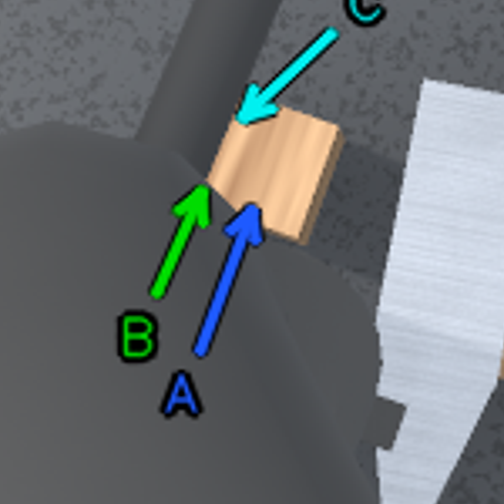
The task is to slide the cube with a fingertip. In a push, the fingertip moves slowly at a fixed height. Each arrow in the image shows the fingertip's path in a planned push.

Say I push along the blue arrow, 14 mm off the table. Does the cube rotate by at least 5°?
No
